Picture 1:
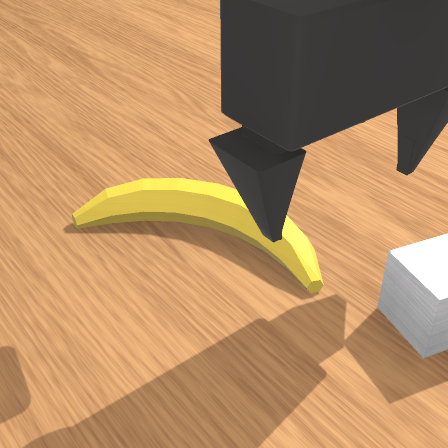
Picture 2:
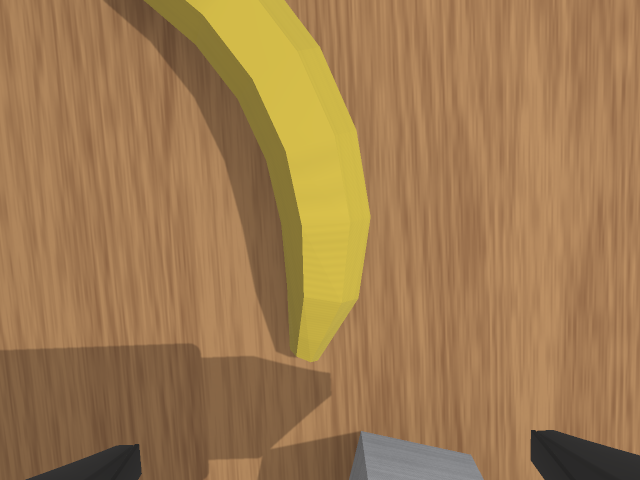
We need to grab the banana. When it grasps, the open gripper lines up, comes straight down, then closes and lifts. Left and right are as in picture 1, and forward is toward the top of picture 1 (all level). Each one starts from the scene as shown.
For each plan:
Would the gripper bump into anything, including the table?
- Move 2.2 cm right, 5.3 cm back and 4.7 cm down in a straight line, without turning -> Yes.
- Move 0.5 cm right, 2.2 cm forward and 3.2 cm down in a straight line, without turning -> No.
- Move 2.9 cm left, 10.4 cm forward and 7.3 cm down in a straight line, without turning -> Yes.
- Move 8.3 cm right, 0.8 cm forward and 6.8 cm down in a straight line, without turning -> Yes.
